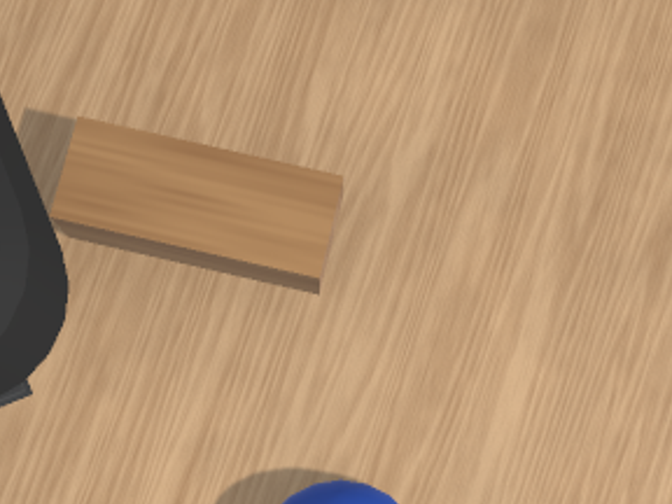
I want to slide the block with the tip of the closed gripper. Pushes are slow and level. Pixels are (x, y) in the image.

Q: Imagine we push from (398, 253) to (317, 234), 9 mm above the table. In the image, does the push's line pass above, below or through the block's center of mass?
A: Through it

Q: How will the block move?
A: It slides along with almost no turn.
